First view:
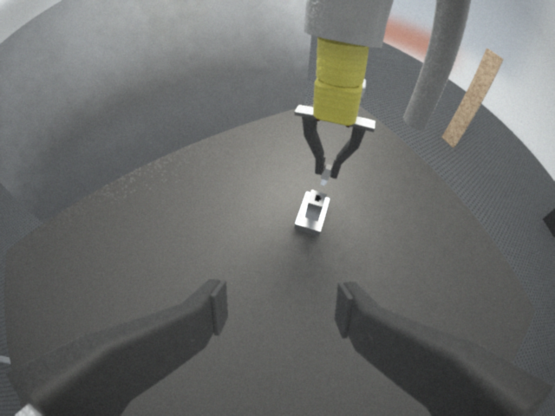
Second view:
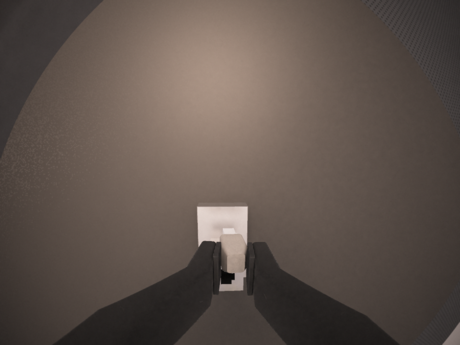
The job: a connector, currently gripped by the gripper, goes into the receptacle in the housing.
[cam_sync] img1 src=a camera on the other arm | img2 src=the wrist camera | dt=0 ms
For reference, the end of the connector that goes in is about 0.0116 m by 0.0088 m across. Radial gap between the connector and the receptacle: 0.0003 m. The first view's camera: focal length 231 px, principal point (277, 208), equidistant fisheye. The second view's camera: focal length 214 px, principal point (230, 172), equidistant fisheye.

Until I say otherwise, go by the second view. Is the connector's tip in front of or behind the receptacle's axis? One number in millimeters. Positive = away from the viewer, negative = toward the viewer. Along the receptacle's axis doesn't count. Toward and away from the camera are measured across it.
-30.4
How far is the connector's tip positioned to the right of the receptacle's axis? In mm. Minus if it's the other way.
3.3
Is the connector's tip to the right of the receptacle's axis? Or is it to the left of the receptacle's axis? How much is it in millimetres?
3.3 mm right
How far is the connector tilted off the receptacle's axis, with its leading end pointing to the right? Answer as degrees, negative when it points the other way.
-4
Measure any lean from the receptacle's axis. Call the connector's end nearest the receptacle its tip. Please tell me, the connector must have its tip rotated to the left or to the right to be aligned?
To the right.
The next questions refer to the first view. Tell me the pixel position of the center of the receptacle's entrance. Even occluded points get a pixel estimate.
(317, 198)
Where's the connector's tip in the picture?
(323, 182)
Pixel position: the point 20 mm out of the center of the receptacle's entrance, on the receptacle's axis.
(319, 189)
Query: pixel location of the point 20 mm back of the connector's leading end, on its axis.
(326, 174)
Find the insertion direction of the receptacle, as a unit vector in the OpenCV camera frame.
[-0.02, 0.54, 0.84]
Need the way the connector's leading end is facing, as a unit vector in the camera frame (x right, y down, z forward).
[-0.08, 0.53, 0.85]
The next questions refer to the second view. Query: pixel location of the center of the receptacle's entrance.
(226, 276)
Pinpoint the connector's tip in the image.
(228, 236)
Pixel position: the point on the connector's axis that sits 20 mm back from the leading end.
(231, 249)
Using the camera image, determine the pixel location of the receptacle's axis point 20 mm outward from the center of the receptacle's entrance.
(227, 293)
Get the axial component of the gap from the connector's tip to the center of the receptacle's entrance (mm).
2.1
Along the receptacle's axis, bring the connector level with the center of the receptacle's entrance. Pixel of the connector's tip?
(228, 235)
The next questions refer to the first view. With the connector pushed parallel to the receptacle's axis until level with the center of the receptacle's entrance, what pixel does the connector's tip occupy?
(322, 183)
